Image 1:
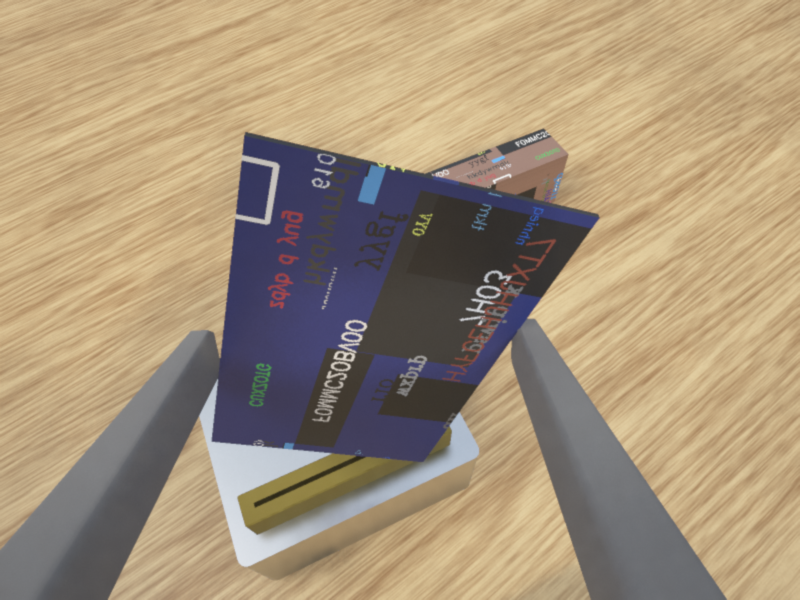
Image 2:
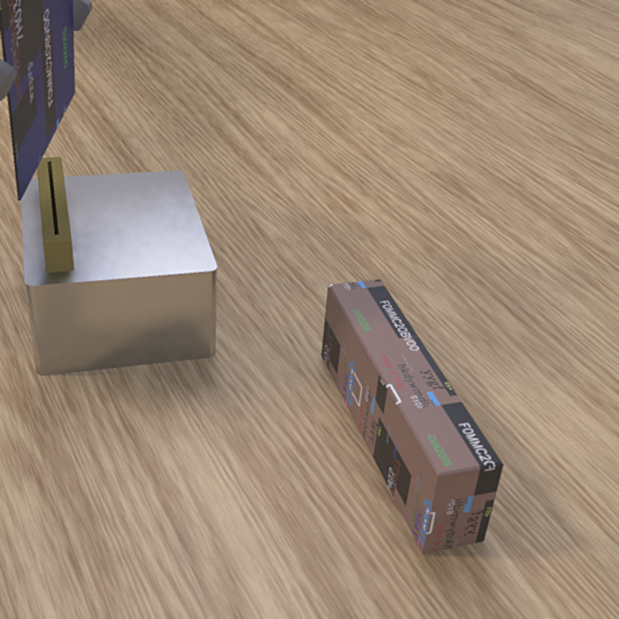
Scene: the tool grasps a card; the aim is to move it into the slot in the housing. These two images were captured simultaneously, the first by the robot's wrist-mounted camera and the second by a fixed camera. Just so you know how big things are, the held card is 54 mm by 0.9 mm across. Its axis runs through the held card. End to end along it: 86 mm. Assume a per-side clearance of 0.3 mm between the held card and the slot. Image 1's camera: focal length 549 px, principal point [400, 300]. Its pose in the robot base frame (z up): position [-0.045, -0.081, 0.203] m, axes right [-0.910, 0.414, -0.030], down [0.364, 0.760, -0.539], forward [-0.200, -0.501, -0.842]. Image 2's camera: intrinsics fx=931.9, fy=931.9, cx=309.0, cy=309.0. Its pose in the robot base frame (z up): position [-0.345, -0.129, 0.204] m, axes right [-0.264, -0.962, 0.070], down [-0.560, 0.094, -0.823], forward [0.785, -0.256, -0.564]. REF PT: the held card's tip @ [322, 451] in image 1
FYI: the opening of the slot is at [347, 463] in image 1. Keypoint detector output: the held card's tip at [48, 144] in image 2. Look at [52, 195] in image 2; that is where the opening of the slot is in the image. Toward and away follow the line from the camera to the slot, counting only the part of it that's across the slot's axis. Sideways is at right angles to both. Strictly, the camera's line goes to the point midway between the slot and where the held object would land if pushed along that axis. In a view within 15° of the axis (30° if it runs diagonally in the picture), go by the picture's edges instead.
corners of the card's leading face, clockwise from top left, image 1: [217, 439], [417, 458], [418, 462], [217, 442]
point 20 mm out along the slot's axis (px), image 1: [338, 440]
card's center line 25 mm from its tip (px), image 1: [343, 399]
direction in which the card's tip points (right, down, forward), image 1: [-0.29, 0.65, 0.70]
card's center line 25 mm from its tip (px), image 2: [44, 88]
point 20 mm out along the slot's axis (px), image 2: [47, 142]
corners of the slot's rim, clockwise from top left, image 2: [47, 162], [51, 162], [58, 233], [54, 233]
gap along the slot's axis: 0.0171 m
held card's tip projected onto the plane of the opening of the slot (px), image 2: [52, 189]
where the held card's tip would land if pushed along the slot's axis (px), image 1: [331, 470]
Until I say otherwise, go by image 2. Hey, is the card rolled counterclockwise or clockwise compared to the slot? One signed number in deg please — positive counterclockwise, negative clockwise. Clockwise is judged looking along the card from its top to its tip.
-23.1
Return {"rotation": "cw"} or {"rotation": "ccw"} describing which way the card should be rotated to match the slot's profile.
{"rotation": "ccw"}
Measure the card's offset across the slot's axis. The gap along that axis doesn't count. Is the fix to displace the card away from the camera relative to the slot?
No
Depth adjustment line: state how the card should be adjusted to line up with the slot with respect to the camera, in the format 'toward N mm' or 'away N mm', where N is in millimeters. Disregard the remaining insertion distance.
toward 4.8 mm
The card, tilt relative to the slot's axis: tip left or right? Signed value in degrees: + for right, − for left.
-1.4
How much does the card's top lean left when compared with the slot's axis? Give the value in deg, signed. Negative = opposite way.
-1.4
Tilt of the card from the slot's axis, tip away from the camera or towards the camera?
away
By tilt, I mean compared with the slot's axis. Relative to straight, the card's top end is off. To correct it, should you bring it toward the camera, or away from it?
away
